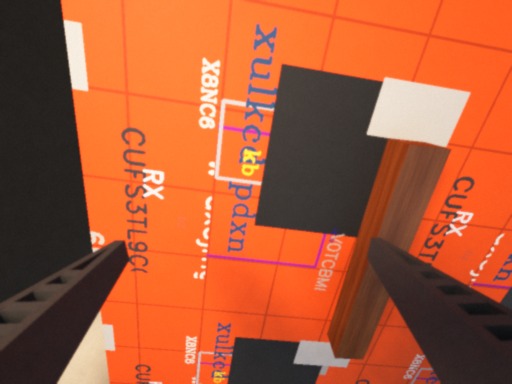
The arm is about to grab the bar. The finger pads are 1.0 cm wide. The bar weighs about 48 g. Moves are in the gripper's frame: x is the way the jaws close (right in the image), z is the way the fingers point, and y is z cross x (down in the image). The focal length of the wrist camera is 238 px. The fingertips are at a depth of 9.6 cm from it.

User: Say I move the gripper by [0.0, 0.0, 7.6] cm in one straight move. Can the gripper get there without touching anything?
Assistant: No

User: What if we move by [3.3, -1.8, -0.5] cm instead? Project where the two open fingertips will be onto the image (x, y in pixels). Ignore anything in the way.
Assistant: [204, 214] and [471, 212]

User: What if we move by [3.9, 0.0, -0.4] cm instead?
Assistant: [223, 255] and [469, 252]

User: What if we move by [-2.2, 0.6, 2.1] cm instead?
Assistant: [105, 235] and [303, 233]

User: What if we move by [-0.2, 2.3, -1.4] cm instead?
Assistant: [118, 322] and [370, 317]

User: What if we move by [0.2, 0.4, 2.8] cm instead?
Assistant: [159, 224] and [346, 222]
